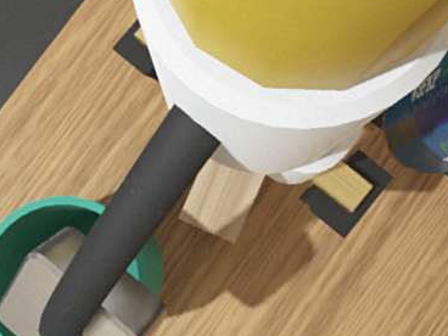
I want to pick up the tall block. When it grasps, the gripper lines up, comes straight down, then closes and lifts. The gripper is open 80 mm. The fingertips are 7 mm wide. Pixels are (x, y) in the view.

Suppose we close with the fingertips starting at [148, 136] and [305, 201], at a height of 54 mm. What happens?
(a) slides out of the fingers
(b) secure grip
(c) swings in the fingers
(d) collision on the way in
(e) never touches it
b
